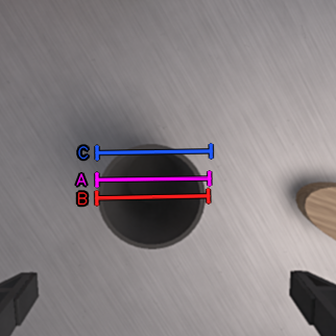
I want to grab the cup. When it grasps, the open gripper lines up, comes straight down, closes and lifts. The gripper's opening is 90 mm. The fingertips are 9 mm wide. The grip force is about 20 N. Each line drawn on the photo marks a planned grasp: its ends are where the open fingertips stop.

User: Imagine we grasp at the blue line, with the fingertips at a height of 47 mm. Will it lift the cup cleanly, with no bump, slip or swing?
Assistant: No.
